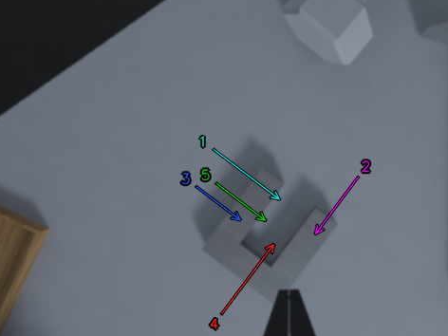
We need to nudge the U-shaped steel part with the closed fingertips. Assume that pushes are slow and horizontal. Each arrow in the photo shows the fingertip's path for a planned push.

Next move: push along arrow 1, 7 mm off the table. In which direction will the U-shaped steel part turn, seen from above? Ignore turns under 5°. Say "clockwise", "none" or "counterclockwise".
clockwise

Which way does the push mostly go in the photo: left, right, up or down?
right

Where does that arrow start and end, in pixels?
From (213, 149) to (279, 199)
